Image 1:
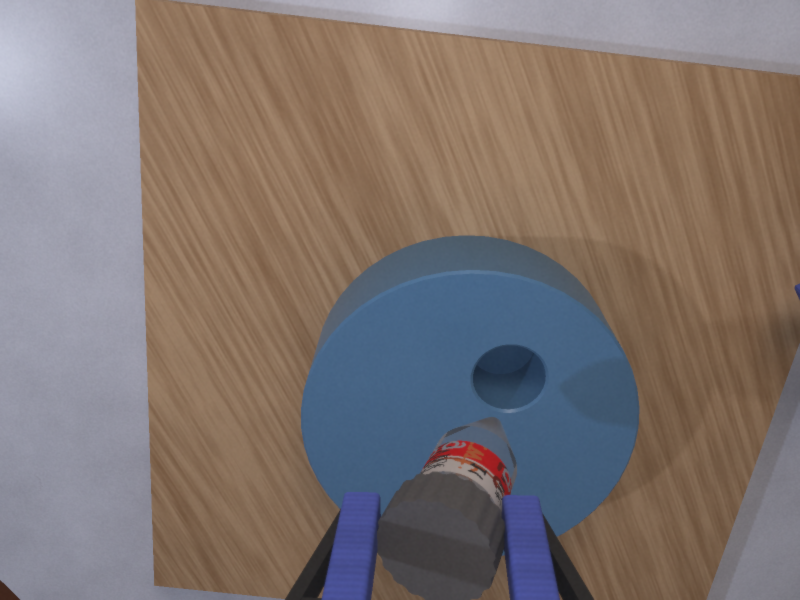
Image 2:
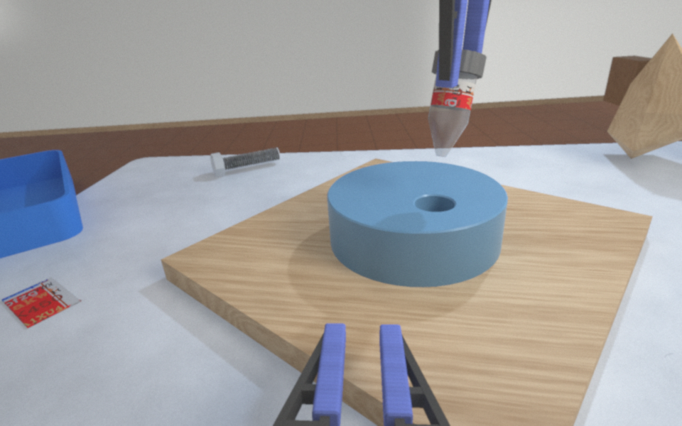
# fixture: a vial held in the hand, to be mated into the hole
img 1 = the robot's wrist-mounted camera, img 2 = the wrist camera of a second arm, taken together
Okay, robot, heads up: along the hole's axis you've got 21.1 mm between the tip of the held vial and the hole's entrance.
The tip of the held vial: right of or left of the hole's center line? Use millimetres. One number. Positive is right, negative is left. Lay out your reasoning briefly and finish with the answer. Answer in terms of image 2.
Leading end at (440, 156), hole at (434, 202)
Gap along the axis ≈ 21.1 mm
Pushed straight in, it lands at (438, 197)
Its miss has a component of 4.1 px right
Scale that way ≈ 2.13 px/mm
Offset = 4.1 / 2.13 = 1.9 mm
=> 1.9
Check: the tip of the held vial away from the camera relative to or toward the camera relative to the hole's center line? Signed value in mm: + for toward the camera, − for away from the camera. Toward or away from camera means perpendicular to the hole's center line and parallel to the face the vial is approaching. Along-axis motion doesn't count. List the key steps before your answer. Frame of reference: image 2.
Image 2: leading end at (440, 156), hole at (434, 202)
Image 1: leading end at (492, 425), hole at (509, 379)
Let g be the gap along the axis, d the offset away from image 2's camera, and s the offset to the right in image 2
s ≈ 1.9 mm
In image 2 it looks 21.6 mm out along the axis: 0.91 g + 0.42 d = 21.6
In image 1 it looks -6.1 mm across the axis (right is positive): -0.99 d - 0.12 s = -6.1
Solving: g = 21.0 mm, d = 5.9 mm
=> -5.9
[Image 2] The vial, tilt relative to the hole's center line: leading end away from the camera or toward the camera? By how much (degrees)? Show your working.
If it were straight, the vial would be seen about 71° from end-on
It's seen about 88° from end-on
Its rear end leans 88 - 71 = 17° away from the camera, so its leading end points toward the camera
=> Toward, 17 degrees
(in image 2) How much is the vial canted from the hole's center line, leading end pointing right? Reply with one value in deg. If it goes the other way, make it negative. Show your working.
Leading end at (440, 156)
30 mm back along its center line: (453, 89)
If it were straight, that would be at (444, 90)
The difference has a component of 9.5 px right
At about 2.34 px/mm, that's 9.5 / 2.34 = 4.1 mm
Its rear end leans asin(4.1 / 30) = 8° that way, so its leading end points left
=> -8
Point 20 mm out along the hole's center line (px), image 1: (519, 421)
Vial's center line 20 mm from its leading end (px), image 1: (470, 473)
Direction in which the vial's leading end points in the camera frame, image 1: [0.34, -0.35, 0.88]
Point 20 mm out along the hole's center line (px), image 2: (436, 162)
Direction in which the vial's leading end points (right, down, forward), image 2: [-0.14, 0.97, 0.20]
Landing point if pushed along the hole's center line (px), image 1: (485, 380)
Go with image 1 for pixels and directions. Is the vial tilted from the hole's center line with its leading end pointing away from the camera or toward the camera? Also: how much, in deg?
Away, 5 degrees
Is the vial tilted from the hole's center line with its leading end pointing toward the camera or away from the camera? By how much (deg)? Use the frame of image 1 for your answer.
Away, 5 degrees
